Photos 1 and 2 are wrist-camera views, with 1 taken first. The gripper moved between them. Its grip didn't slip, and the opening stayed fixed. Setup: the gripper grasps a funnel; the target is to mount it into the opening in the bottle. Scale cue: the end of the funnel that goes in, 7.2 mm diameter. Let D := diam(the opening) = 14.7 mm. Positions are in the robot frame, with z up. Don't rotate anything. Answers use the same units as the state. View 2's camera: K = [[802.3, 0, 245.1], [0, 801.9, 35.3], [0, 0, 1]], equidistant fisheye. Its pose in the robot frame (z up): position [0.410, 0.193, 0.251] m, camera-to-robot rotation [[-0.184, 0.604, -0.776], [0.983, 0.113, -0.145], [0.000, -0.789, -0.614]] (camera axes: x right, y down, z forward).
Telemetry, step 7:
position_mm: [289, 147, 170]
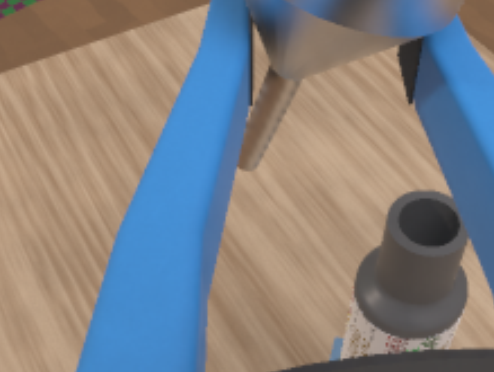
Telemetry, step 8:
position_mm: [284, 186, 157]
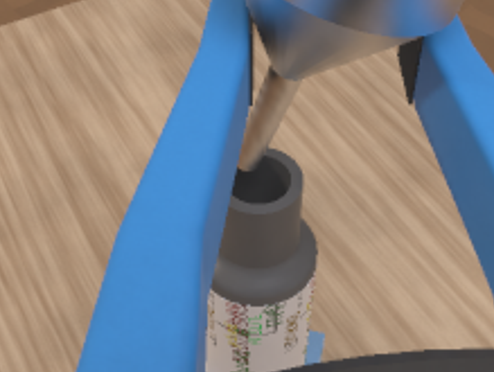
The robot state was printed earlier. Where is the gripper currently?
[284, 186, 157]

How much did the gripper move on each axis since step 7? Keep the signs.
[-5, 39, -13]

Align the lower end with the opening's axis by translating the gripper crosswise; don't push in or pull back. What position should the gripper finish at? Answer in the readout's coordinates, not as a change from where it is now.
[283, 189, 157]

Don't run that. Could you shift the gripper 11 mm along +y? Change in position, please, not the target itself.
[0, 11, 0]
